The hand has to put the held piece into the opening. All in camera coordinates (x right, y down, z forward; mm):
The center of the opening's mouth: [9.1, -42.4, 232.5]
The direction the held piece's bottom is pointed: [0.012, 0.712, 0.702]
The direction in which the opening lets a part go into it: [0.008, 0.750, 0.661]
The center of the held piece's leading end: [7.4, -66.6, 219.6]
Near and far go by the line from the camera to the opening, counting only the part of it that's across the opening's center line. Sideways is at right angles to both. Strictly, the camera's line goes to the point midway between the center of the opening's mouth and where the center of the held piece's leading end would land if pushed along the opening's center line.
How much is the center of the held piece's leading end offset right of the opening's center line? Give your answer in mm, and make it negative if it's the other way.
-1.8

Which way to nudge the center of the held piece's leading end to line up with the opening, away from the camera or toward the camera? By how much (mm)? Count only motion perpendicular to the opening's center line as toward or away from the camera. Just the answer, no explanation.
toward, 6.2 mm

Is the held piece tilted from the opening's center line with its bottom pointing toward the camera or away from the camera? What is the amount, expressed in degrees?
away, 3.2°
